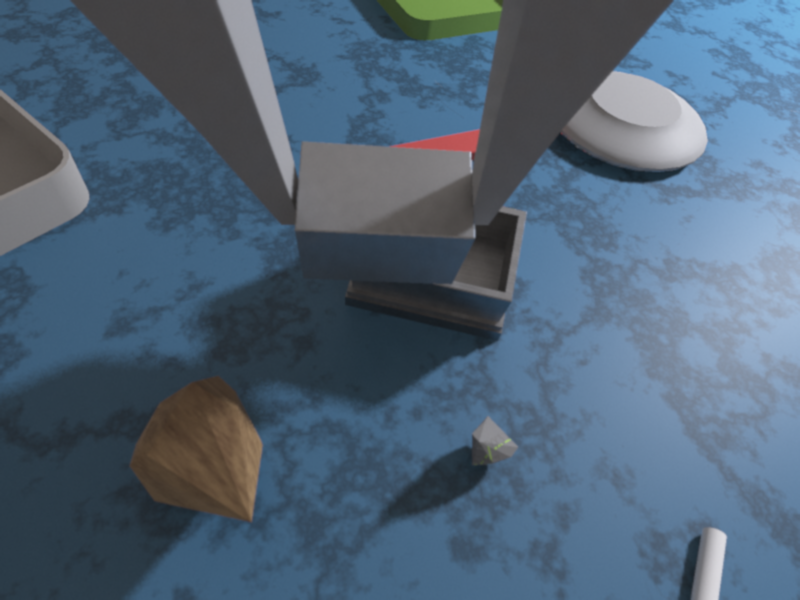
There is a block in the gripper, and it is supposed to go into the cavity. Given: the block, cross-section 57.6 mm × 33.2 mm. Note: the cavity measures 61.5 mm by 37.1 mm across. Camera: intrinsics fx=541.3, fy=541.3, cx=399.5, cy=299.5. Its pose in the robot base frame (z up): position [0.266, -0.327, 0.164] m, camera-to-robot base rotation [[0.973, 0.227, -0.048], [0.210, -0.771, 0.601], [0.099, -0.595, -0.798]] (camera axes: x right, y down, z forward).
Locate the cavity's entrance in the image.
x=441, y=236

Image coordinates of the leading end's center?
x=379, y=243

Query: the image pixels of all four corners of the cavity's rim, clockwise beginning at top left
x=380, y=184, x=519, y=215, x=505, y=292, x=359, y=259

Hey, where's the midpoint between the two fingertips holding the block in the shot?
x=385, y=213

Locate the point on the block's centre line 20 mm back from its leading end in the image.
x=382, y=219

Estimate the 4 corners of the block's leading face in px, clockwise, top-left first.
x=308, y=202, x=449, y=210, x=451, y=284, x=303, y=278

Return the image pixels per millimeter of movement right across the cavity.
2.4

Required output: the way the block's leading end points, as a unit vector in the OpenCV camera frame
[-0.10, 0.34, 0.93]

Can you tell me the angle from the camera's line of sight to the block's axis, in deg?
26

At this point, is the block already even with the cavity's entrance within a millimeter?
no

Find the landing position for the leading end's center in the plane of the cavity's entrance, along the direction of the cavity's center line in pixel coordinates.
x=379, y=253

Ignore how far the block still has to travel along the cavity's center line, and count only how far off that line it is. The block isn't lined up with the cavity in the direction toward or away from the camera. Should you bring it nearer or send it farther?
Farther

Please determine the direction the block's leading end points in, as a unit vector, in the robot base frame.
[-0.06, 0.28, -0.96]

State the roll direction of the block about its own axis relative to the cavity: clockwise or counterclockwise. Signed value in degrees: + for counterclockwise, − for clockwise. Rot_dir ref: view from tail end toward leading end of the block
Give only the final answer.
13

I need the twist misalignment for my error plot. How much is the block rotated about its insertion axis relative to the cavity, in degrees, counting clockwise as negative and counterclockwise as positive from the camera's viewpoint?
13°

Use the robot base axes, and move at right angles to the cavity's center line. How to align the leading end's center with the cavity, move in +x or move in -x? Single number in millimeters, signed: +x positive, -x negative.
23.4

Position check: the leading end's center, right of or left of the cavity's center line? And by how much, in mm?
24.8 mm left

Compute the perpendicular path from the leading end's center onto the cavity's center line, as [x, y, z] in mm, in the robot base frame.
[23.4, 13.7, 3.8]

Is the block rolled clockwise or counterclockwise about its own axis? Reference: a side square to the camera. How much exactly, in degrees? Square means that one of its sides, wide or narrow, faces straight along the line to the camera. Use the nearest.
6 degrees counterclockwise

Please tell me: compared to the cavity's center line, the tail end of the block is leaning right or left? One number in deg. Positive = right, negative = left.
3

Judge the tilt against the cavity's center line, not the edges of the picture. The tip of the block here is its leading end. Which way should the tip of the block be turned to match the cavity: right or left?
Right

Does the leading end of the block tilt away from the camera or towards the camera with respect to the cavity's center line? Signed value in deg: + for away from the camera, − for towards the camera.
1

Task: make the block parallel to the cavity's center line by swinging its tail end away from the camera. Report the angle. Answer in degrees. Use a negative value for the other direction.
1
